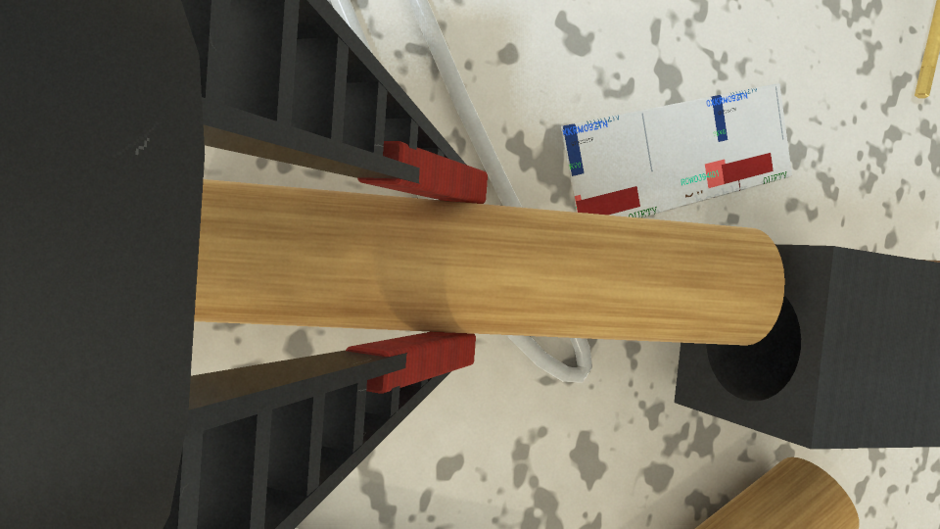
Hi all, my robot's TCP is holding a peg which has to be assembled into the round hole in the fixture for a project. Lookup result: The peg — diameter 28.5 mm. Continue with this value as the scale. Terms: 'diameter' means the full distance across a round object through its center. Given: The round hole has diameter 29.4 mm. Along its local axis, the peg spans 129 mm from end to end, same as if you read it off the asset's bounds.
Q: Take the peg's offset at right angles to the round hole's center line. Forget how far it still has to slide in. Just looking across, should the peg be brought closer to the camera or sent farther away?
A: farther away

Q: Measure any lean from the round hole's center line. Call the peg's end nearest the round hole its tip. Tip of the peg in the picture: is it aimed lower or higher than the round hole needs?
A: higher

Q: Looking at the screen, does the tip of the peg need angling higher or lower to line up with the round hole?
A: Lower

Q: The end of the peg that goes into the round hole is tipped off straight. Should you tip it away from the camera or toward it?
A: away

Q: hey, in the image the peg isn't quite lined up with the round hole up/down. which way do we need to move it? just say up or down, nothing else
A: down

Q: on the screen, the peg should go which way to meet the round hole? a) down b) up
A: a
